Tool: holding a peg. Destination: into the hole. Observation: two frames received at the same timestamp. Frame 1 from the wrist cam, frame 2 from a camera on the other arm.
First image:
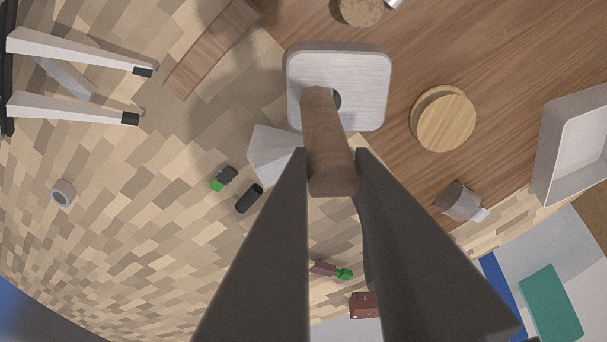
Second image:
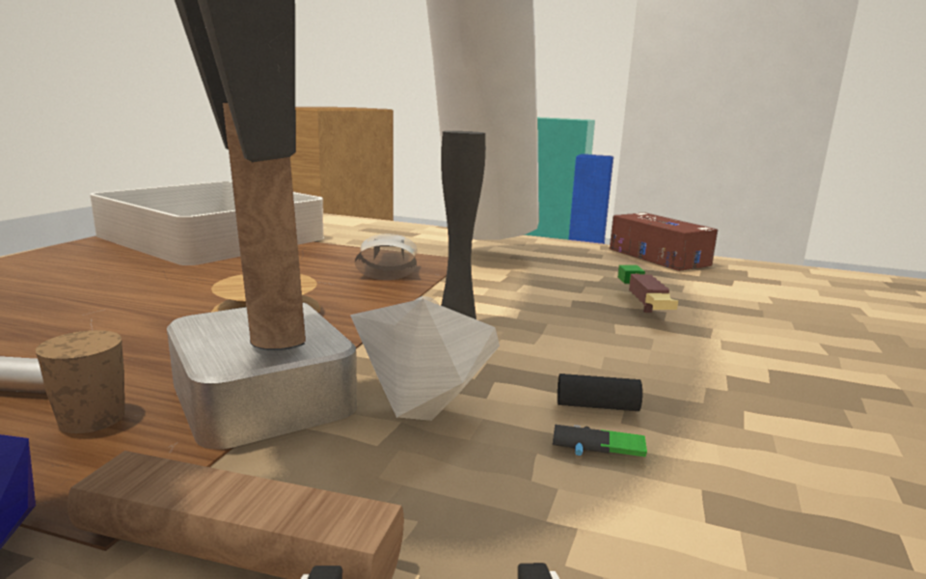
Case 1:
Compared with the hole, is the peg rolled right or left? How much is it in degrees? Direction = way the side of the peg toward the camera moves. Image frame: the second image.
0.1 degrees left
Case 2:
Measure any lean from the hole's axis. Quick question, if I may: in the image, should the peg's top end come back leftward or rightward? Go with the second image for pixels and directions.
It should come back 2.0° rightward.
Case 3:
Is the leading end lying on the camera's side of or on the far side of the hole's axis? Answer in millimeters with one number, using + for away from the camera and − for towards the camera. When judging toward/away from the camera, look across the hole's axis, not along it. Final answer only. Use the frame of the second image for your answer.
-6.0
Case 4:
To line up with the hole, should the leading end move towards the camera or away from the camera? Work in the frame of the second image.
away
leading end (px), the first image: (316, 102)
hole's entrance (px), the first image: (324, 102)
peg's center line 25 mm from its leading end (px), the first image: (320, 119)
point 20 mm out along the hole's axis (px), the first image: (327, 116)
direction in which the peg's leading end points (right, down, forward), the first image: [-0.05, -0.61, 0.79]
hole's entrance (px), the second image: (280, 338)
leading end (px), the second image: (281, 337)
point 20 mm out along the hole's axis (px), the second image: (278, 290)
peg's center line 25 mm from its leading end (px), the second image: (275, 274)
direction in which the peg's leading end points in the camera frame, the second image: [0.00, 0.96, 0.29]
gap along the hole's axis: 3.0 mm
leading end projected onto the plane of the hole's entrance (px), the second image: (282, 344)
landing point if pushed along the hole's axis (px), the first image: (316, 100)
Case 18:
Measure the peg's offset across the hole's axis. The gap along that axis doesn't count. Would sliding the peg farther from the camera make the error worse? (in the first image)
No
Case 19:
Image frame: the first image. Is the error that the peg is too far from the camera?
No
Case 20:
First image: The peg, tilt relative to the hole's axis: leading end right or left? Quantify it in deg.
1.8 degrees left
